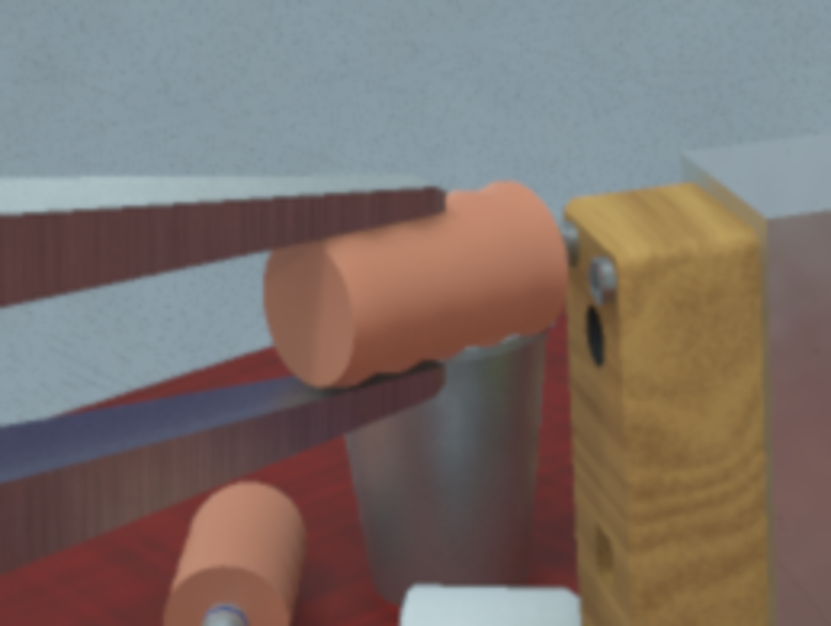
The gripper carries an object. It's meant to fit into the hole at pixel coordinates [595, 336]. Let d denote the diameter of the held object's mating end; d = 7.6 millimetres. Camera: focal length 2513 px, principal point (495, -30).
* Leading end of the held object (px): (556, 247)
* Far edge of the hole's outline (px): (586, 336)
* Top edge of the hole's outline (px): (590, 304)
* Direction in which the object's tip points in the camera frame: [0.76, -0.12, 0.64]
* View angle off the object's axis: 50 degrees
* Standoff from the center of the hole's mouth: 4 mm
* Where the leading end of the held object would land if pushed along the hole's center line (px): (582, 243)
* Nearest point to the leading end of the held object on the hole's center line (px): (569, 339)
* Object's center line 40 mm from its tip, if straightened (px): (267, 287)
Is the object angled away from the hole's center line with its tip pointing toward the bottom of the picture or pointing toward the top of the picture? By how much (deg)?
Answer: Up, 5 degrees
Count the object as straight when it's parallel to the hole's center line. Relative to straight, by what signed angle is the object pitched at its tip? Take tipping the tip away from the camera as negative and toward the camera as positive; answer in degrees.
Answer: -24°
